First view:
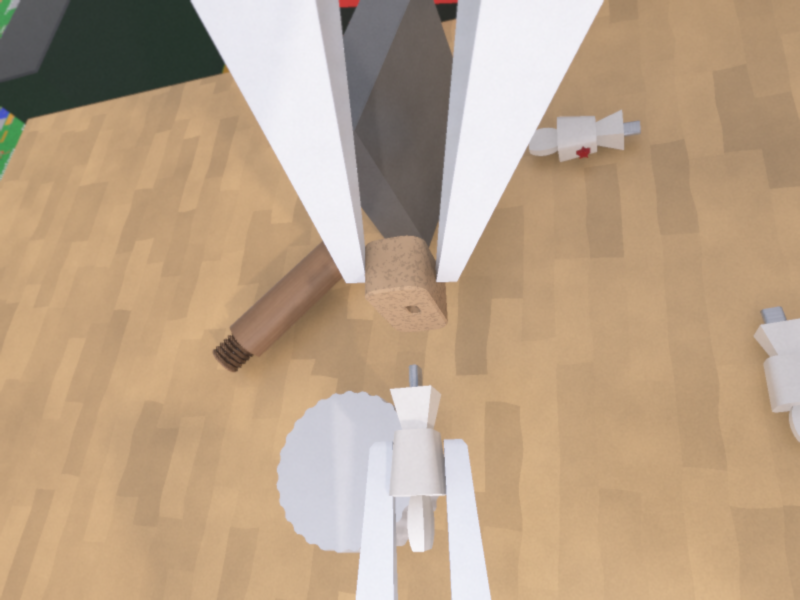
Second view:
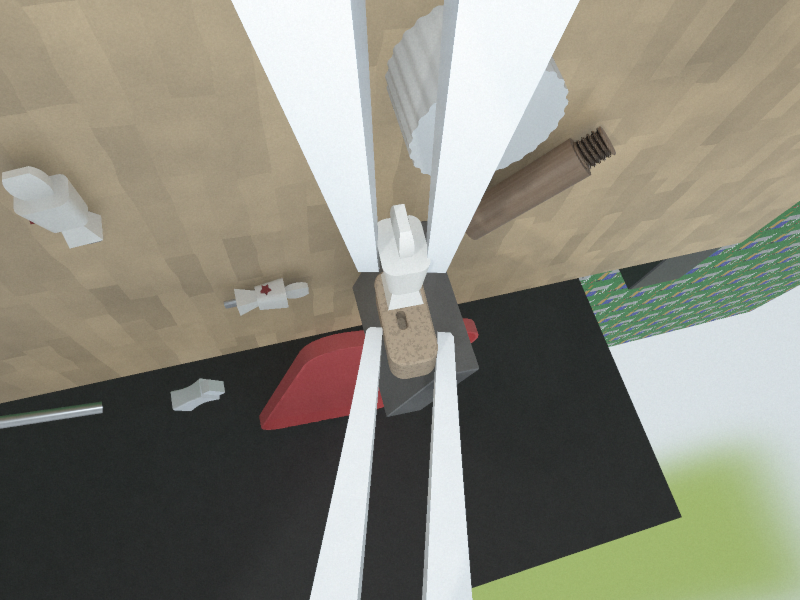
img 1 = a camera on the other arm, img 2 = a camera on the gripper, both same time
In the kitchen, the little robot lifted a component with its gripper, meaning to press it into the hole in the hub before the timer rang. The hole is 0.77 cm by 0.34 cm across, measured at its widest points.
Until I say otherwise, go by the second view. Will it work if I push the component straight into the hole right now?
Yes. It's lined up and straight, so guide it straight in.

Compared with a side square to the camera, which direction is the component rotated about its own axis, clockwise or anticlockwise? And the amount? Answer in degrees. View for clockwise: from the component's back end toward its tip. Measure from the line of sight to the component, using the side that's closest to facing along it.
anticlockwise, 12°

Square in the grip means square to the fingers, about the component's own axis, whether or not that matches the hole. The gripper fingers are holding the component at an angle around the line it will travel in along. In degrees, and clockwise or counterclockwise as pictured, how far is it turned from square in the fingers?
12 degrees, counterclockwise

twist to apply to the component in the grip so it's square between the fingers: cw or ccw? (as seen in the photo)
cw

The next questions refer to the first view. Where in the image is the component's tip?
(415, 367)

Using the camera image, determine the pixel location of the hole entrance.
(413, 310)

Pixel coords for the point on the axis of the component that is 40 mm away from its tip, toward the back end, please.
(421, 515)

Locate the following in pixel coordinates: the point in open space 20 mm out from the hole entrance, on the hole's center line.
(415, 375)

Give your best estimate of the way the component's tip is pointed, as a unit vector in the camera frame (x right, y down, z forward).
[-0.03, -0.93, 0.35]

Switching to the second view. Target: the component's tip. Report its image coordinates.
(401, 298)

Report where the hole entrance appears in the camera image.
(401, 319)

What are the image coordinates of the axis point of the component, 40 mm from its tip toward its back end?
(402, 235)

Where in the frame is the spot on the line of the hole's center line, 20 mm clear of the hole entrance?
(402, 295)

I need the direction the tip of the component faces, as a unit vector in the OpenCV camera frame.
[0.00, 0.44, 0.90]

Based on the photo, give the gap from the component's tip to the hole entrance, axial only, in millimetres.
17.5 mm

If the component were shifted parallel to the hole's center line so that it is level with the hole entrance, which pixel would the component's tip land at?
(401, 319)

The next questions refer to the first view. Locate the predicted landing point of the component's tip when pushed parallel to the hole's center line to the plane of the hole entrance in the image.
(413, 310)
